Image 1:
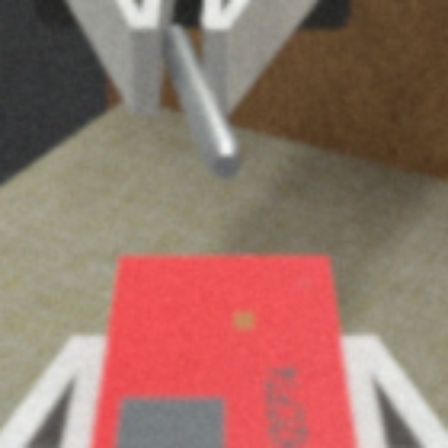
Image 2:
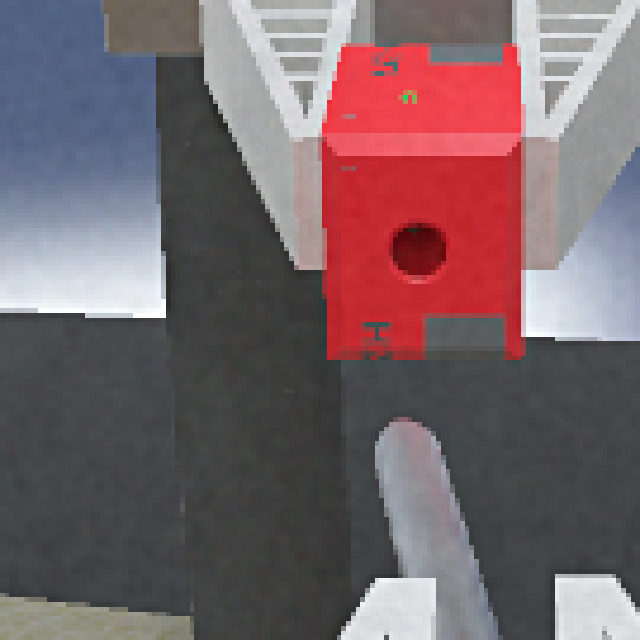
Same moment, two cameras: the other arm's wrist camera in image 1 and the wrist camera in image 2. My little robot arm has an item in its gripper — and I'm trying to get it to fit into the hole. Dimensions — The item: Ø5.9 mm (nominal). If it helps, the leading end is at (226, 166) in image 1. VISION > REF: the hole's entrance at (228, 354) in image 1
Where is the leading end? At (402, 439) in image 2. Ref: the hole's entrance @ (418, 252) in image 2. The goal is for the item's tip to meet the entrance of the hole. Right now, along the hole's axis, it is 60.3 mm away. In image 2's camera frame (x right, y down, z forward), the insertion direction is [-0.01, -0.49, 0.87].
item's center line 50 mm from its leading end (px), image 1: (187, 74)
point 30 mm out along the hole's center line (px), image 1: (228, 254)
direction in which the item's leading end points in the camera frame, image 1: [0.14, 0.47, -0.87]
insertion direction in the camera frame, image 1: [0.00, 0.47, -0.88]
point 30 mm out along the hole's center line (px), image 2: (411, 342)
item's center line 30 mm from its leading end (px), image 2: (443, 583)
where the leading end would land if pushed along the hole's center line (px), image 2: (419, 239)
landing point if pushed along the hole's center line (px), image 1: (227, 342)
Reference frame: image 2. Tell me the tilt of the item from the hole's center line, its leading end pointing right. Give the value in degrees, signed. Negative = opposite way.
-8
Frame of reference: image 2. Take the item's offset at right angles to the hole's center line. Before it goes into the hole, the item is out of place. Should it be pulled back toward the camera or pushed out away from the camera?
Pushed out
